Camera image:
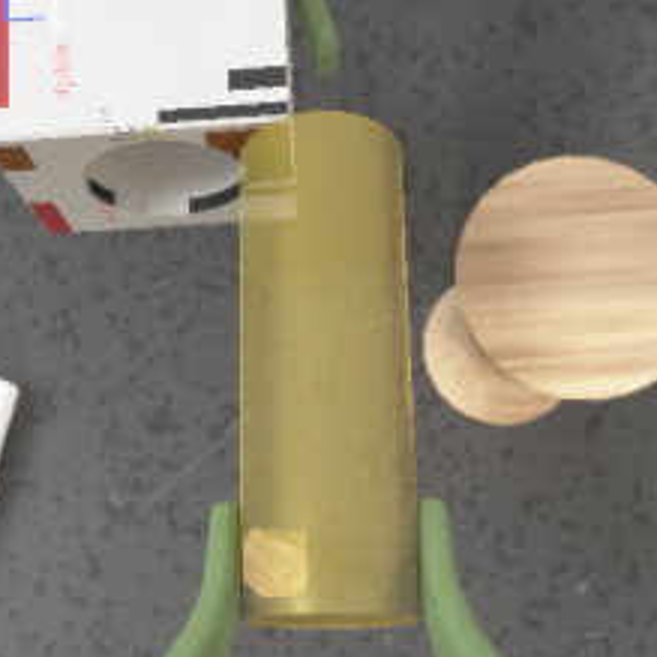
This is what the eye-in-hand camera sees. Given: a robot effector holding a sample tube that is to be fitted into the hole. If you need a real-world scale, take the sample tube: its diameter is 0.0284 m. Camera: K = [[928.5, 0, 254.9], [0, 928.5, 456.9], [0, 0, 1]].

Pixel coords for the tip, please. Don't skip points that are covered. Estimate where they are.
[320, 155]

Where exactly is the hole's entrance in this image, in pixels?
[166, 180]

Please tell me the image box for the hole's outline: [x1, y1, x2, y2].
[82, 140, 249, 214]

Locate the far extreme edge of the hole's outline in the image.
[173, 214]

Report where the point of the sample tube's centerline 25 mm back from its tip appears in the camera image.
[323, 283]

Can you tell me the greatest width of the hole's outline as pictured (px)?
167

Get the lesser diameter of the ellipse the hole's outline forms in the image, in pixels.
74

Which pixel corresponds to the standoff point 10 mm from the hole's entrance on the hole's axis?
[167, 230]

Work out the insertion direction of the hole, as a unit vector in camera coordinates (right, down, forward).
[-0.03, -0.99, 0.15]

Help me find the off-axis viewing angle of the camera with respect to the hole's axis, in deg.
65

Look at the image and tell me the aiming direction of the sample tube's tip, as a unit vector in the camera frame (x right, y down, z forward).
[0.00, -0.97, 0.26]

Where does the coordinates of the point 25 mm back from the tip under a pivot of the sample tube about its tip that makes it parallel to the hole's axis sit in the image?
[326, 289]

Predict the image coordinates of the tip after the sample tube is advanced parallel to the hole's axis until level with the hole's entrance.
[320, 146]

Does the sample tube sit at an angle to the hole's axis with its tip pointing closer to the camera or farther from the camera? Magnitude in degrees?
6° farther

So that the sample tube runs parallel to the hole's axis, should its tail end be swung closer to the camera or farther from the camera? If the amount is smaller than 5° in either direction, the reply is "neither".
Farther

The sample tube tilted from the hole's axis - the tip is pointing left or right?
Right

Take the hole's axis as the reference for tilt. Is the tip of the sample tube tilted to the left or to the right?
The tip is tilted to the right.

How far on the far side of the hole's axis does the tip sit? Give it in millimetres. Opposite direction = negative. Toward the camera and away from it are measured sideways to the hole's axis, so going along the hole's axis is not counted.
-11.7

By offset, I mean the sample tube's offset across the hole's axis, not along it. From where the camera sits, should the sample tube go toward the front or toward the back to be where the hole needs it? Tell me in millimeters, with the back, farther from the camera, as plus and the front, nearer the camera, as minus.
+11.7 mm

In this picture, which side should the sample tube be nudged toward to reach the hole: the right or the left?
It should be nudged toward the left.
